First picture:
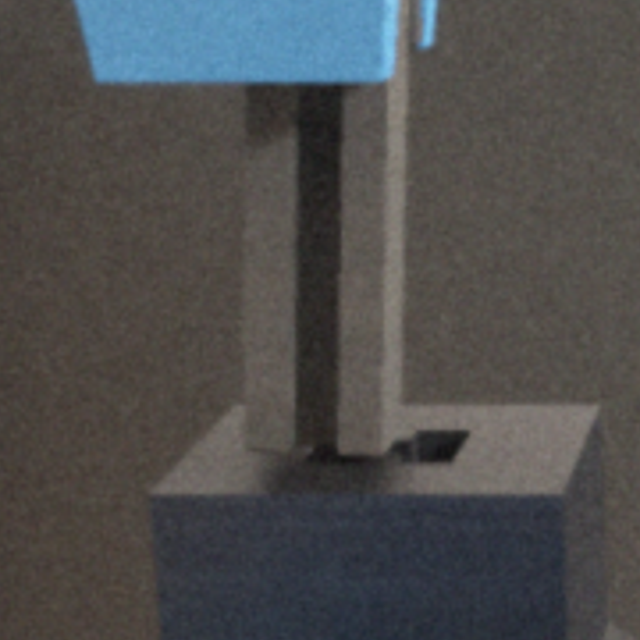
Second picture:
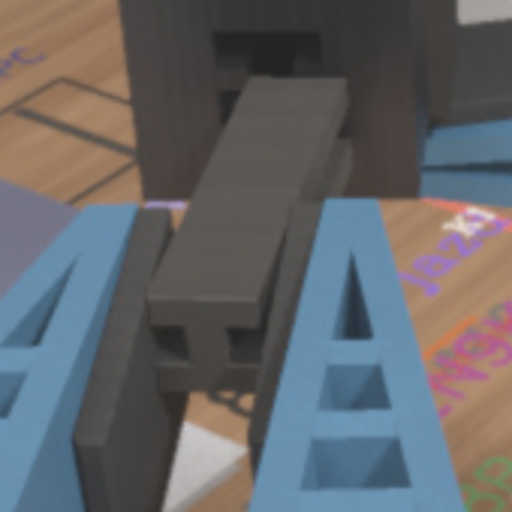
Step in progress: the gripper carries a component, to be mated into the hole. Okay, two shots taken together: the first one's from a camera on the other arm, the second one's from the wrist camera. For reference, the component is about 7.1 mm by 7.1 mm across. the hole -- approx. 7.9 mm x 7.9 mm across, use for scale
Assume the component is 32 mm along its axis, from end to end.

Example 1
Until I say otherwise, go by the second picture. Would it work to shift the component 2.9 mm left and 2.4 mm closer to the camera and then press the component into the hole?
No. Swing the component's back end 5 deg right and 2 deg farther from the camera, pivoting on its tip. Then make that move, and guide it straight in.
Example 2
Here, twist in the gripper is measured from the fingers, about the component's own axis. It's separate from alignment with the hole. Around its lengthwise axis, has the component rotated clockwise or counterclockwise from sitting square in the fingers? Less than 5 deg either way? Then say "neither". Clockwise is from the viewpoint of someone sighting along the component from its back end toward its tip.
neither
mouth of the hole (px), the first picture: x=388, y=446
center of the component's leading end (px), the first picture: x=323, y=444
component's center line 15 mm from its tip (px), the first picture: x=327, y=156
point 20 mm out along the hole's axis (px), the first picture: x=367, y=66
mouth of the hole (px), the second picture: x=270, y=79
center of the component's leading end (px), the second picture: x=302, y=120
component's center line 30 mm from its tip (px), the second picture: x=212, y=333
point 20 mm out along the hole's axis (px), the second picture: x=236, y=226
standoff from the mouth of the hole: 0.6 mm
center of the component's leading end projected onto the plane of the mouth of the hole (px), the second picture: x=303, y=116
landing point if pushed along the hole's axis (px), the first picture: x=324, y=455
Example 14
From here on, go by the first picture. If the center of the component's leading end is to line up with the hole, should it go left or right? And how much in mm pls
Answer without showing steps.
right, 3.4 mm
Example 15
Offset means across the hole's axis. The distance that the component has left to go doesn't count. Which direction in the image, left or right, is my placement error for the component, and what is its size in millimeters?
Left, 3.4 mm
